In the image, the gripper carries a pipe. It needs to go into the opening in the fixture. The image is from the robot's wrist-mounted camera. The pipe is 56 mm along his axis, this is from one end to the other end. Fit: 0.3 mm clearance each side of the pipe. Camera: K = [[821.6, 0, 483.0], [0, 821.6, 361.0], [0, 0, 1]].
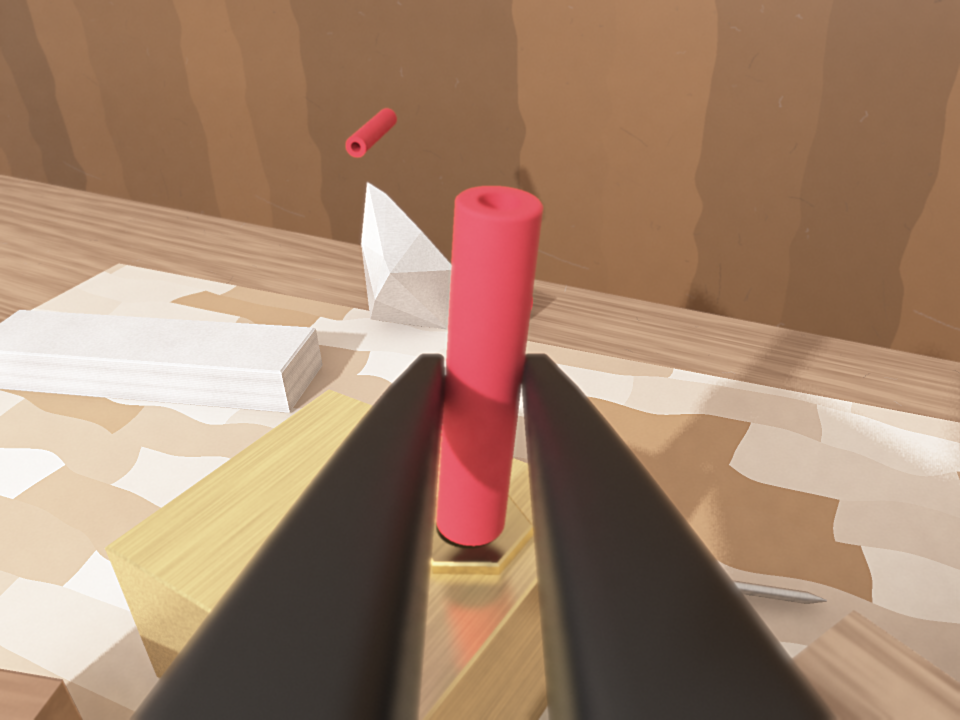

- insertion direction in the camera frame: [0.05, 0.85, 0.53]
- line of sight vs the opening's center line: 47.1°
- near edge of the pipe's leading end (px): [472, 545]
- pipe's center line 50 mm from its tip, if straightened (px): [447, 238]
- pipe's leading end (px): [470, 520]
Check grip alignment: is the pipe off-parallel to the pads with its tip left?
yes
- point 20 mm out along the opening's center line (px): [462, 430]
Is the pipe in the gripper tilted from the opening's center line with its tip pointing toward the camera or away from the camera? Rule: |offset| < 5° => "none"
none
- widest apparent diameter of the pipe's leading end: 68 px
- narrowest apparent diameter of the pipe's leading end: 47 px
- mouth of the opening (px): [470, 523]
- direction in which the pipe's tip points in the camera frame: [-0.07, 0.84, 0.53]
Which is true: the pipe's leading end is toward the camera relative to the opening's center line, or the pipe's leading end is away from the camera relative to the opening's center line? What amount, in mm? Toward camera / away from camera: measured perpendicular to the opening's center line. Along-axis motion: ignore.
toward, 4.9 mm
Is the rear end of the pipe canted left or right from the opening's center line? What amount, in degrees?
right, 7.3°
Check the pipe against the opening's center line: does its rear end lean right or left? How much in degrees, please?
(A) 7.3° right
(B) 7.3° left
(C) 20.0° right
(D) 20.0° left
A
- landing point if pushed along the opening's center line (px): [472, 543]
